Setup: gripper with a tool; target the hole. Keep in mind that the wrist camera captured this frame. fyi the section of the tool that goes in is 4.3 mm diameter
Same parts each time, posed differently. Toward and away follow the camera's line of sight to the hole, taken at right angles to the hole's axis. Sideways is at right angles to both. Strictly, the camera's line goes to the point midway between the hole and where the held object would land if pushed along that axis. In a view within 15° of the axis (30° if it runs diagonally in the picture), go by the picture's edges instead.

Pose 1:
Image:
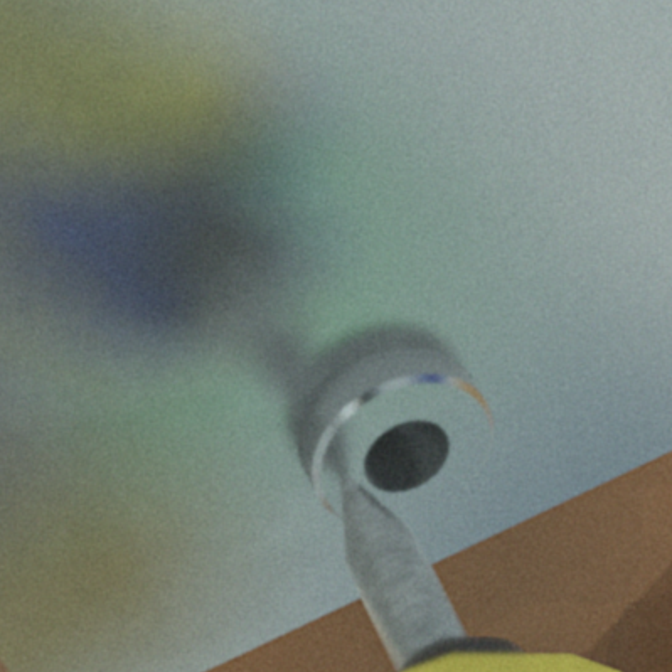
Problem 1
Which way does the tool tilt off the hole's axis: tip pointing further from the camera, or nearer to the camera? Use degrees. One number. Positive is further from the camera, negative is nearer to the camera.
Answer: -2

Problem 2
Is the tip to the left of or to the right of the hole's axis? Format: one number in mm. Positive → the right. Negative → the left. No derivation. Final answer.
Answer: -4

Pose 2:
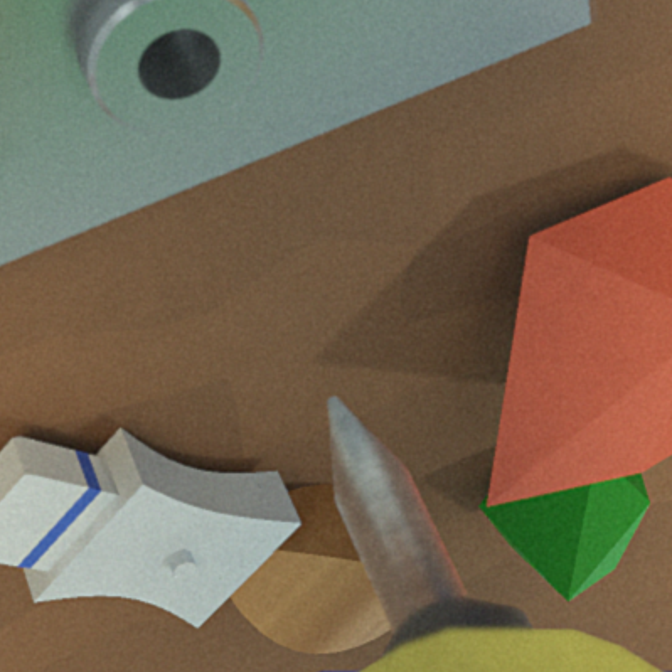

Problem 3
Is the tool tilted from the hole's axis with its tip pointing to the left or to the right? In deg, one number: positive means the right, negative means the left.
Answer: +2

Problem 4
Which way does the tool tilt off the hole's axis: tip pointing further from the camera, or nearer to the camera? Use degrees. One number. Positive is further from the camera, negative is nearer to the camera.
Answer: -2

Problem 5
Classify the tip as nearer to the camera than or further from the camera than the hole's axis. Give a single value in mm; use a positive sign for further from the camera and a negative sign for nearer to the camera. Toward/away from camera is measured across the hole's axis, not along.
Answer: +3

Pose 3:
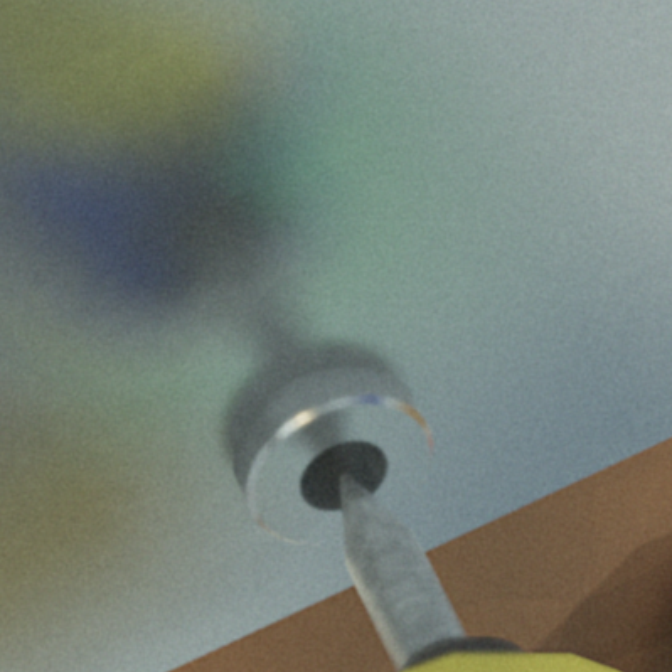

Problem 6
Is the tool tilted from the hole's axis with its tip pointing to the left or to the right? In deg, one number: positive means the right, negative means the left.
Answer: 0

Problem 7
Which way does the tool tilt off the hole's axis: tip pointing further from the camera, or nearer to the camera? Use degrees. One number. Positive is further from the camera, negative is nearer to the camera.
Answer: 0

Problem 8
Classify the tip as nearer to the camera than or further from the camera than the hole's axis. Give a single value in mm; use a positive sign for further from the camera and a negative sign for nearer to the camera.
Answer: 0

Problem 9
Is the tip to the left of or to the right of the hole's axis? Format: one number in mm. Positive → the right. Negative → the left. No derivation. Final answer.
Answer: 0

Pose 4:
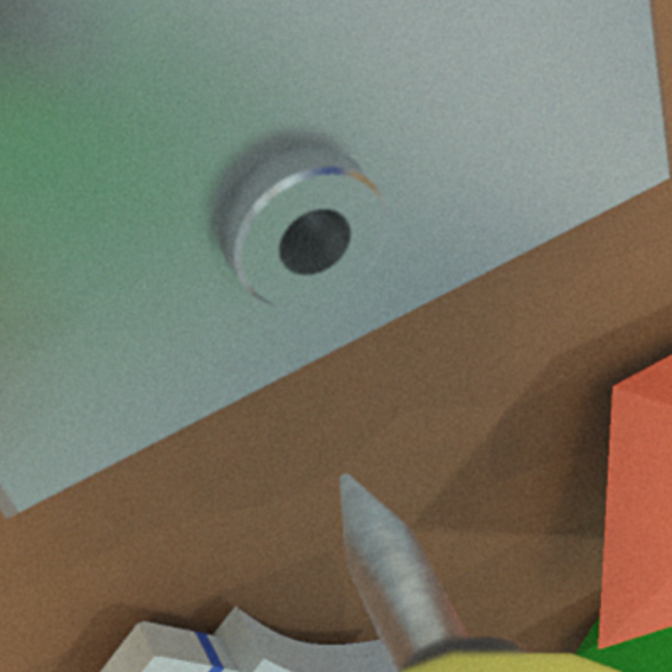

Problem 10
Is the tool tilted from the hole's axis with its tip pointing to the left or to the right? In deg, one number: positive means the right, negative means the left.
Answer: +5

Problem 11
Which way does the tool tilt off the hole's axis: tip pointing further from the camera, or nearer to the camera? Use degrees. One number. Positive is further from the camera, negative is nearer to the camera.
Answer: +3

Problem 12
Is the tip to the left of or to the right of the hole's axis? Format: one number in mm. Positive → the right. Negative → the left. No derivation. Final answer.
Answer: -7

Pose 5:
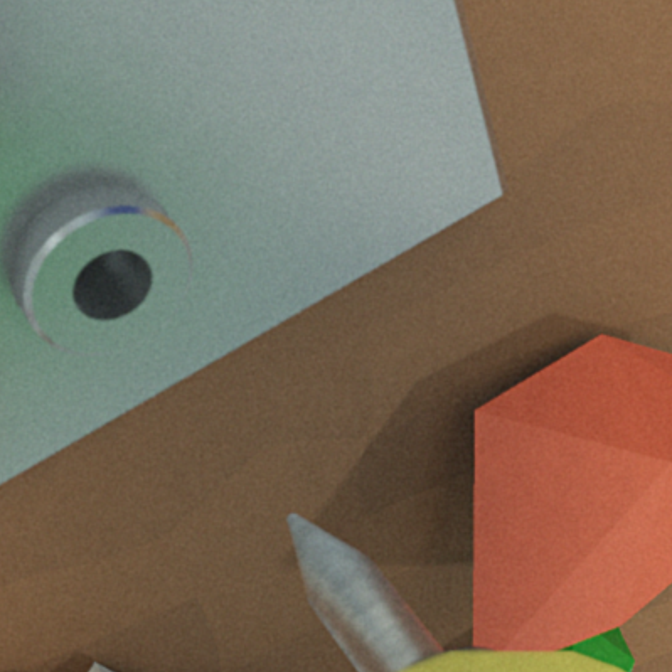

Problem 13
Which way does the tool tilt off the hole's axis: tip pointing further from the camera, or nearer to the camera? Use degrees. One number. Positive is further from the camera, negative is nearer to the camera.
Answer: +2

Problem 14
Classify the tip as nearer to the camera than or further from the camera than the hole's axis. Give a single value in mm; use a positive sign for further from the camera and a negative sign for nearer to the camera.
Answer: +4

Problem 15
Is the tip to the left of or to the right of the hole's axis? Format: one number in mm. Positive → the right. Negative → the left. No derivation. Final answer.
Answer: 0

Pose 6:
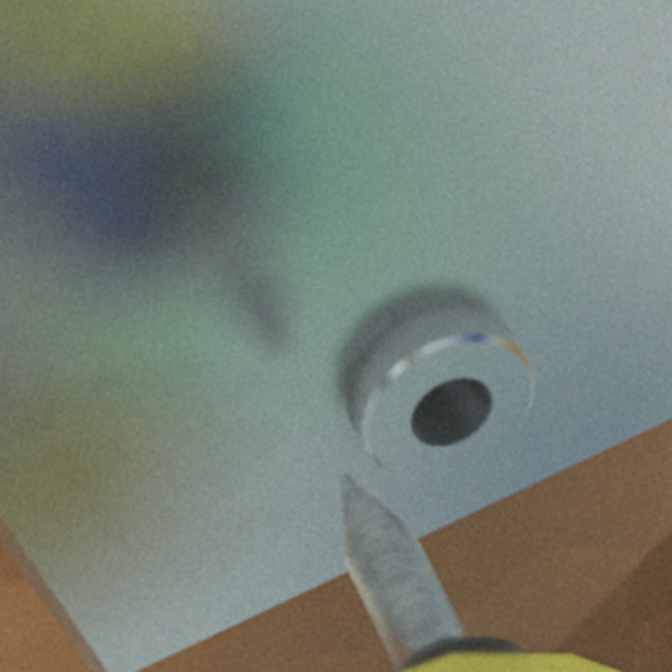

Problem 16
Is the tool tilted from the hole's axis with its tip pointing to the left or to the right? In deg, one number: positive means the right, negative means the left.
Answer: 0

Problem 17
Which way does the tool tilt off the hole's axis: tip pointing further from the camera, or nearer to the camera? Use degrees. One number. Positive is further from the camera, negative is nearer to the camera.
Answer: 0

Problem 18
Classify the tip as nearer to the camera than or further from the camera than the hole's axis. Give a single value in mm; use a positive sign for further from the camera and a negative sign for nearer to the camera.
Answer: -3

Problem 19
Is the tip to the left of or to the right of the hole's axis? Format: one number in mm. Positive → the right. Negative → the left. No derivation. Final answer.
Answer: -8

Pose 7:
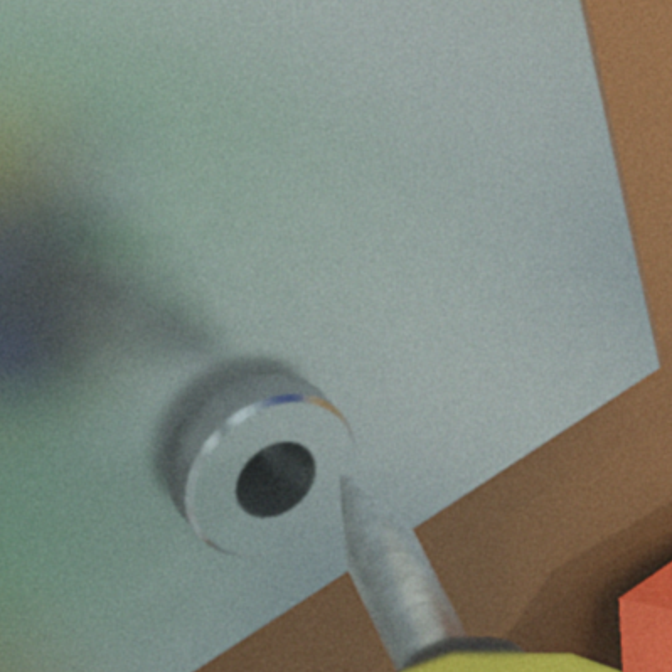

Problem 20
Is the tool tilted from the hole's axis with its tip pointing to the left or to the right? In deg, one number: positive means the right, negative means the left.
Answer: +12

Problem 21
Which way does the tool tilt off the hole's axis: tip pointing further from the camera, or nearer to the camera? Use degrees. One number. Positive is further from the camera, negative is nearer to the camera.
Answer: -3

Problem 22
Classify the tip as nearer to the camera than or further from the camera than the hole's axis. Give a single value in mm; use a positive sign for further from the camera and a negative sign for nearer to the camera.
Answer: -1

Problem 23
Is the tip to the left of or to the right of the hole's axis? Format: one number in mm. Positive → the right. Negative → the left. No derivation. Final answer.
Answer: +3

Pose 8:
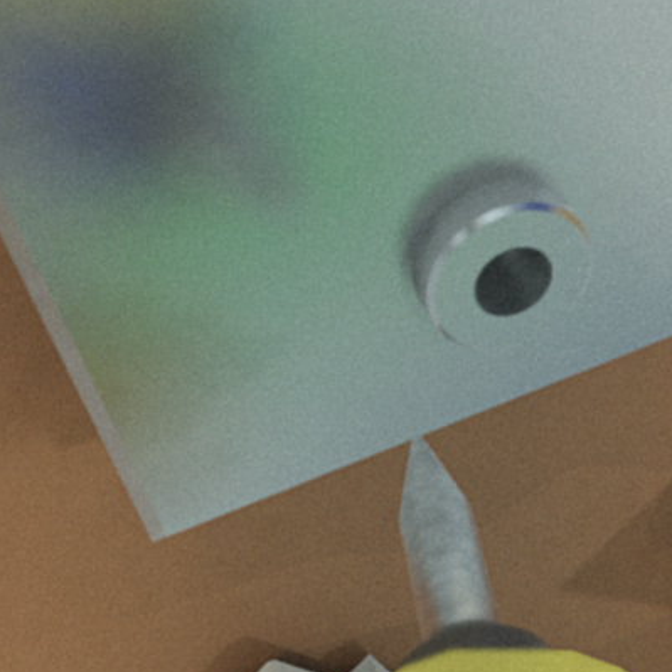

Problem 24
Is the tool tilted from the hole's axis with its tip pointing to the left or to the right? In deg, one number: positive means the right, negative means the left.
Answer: +10

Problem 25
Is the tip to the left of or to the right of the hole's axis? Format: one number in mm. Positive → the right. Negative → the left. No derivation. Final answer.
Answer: -10
